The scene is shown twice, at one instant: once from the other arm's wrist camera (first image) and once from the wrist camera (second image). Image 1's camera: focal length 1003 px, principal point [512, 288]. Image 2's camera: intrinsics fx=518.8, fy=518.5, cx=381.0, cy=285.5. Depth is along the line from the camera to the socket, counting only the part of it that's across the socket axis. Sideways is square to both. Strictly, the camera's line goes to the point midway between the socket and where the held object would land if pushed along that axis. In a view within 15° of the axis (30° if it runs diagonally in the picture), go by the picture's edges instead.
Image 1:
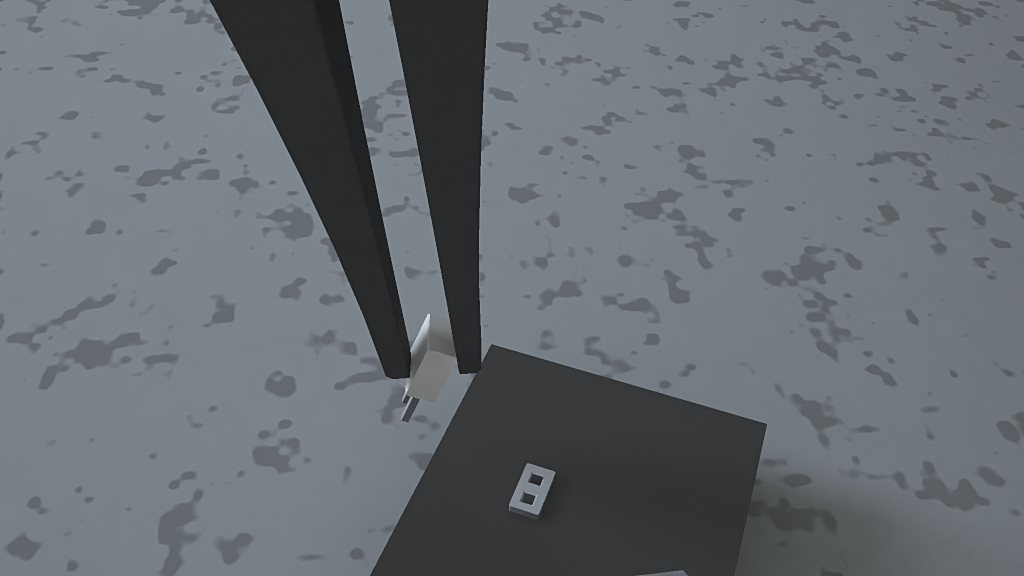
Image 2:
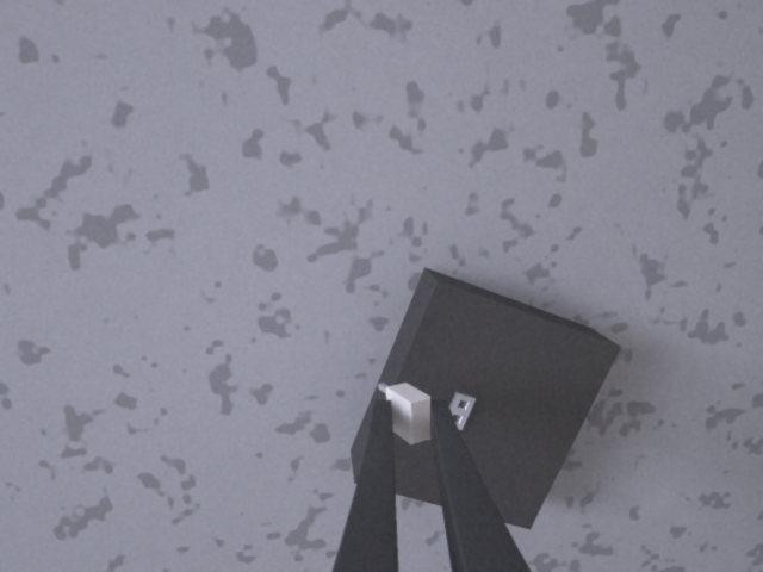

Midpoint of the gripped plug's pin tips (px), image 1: [405, 410]
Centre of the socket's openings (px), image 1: [532, 488]
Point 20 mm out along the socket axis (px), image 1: [538, 425]
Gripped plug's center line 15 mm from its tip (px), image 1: [431, 358]
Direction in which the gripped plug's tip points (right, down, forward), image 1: [-0.40, 0.74, 0.55]
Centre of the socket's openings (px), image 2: [459, 411]
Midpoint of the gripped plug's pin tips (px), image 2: [381, 394]
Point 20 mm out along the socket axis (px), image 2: [479, 446]
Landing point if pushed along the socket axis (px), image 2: [377, 380]
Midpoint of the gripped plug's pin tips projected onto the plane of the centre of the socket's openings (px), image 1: [406, 439]

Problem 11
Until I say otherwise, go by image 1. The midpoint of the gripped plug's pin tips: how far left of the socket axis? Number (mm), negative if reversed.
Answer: 26.4

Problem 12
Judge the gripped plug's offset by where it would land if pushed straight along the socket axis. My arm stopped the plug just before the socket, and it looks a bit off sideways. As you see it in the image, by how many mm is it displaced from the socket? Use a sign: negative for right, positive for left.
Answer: +26.4 mm

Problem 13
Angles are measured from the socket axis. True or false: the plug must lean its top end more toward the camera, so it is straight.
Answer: True

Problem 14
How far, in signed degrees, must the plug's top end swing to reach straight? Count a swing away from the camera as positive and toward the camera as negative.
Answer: -5.8°

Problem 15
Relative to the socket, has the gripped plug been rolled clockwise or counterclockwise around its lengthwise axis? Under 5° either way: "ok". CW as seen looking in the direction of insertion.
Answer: Counterclockwise

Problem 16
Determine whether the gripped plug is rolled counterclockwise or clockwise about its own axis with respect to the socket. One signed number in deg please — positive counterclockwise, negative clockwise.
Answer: 21.3

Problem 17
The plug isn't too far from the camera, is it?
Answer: Yes, it is.

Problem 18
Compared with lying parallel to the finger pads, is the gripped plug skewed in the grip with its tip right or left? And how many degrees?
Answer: 27.9° left

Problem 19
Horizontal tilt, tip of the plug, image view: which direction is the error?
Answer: Left

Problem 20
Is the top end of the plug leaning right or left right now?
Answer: Right
